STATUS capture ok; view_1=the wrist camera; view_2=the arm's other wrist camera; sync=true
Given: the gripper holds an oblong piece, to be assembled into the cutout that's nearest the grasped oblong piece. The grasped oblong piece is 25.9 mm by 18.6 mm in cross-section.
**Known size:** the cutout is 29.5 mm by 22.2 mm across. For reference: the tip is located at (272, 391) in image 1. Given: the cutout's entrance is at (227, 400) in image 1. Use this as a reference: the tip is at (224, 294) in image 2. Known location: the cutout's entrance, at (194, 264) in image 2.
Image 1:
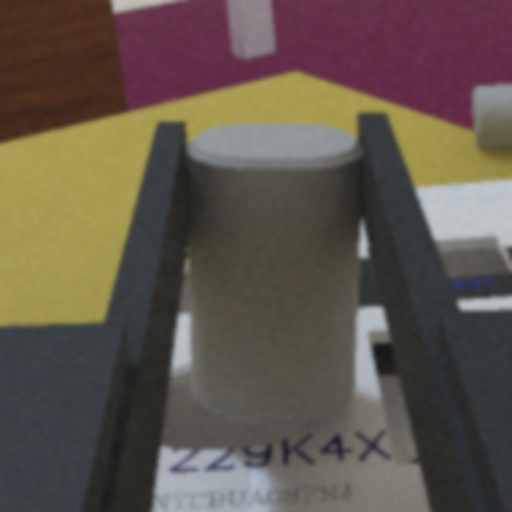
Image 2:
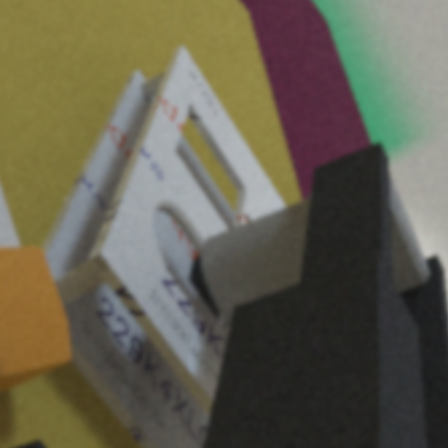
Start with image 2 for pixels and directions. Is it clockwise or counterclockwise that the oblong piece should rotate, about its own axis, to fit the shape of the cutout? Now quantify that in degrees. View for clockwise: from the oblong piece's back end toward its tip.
0 degrees
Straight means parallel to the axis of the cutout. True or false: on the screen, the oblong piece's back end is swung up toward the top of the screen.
False
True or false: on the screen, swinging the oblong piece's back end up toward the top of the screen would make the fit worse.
False
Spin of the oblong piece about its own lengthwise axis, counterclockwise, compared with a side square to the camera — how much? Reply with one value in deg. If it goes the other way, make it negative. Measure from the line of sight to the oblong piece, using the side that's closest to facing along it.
31
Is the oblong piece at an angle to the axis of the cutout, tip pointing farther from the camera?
no
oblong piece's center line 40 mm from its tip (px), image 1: (274, 152)
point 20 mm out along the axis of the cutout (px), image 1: (213, 292)
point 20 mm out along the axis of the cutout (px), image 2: (274, 225)
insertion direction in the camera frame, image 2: [-0.88, 0.44, 0.19]
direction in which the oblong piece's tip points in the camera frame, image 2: [-0.92, 0.37, 0.13]
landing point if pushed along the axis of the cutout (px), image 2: (211, 300)
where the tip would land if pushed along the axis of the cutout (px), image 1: (274, 409)
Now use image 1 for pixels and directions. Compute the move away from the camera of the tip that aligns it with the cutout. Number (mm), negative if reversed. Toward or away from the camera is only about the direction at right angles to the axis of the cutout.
4.0
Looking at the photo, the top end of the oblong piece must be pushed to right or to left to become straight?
left
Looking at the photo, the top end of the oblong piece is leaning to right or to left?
right
